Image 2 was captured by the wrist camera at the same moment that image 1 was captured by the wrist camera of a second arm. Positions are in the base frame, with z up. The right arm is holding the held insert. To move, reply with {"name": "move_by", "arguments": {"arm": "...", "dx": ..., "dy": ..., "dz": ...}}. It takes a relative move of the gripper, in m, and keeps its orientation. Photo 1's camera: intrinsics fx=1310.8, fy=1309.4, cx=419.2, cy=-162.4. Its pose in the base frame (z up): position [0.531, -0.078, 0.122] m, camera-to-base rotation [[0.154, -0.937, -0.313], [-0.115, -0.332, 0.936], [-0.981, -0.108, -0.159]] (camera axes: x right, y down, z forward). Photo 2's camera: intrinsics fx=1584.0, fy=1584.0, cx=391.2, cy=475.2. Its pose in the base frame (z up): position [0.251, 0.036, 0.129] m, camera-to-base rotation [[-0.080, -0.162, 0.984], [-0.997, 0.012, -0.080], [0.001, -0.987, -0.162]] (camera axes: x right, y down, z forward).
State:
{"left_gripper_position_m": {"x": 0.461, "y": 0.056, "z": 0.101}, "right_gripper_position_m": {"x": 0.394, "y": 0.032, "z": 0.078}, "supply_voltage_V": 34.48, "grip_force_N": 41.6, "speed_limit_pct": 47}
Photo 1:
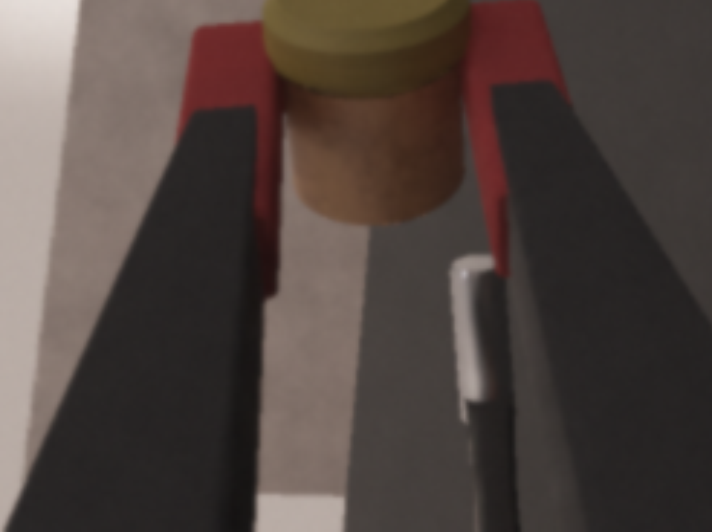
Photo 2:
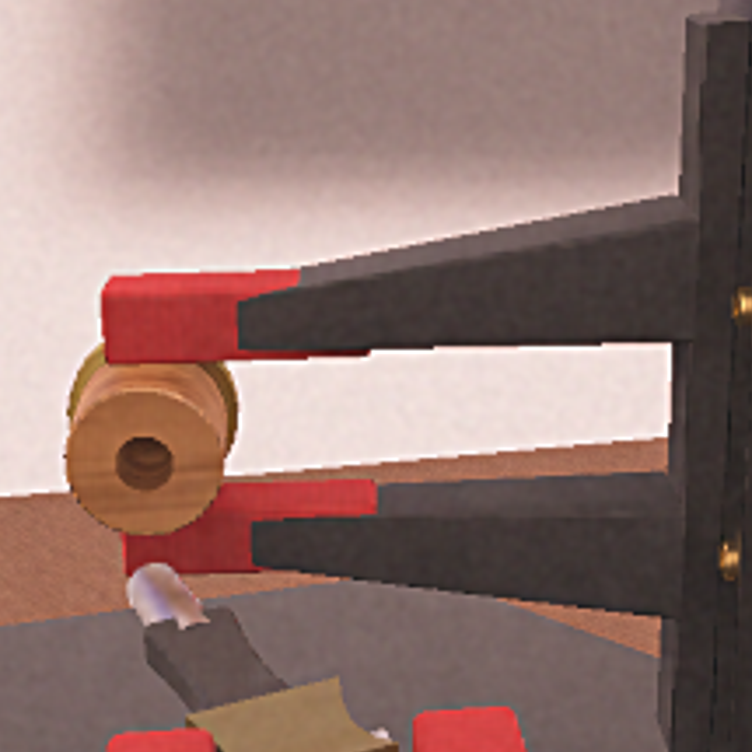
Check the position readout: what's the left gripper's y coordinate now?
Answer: 0.056
